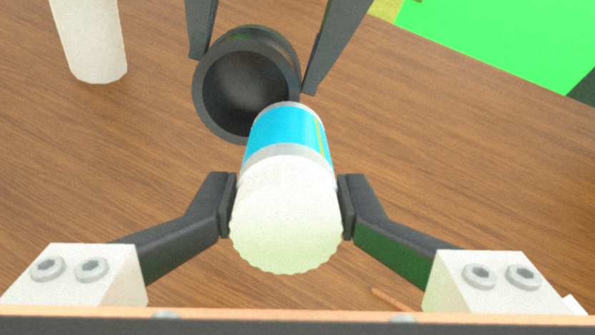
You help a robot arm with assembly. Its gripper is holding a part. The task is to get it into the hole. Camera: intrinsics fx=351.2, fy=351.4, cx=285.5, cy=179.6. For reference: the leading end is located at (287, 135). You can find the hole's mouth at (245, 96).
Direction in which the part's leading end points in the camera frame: [0.01, -0.49, 0.87]
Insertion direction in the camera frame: [0.01, -0.49, 0.87]
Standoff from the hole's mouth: 4.4 mm
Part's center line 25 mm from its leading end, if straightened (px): (287, 162)
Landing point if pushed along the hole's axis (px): (287, 131)

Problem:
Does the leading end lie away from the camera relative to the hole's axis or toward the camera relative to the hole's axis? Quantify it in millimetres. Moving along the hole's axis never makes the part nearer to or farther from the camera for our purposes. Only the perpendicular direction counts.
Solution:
11.9 mm away

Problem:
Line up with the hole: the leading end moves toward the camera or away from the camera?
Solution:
Toward
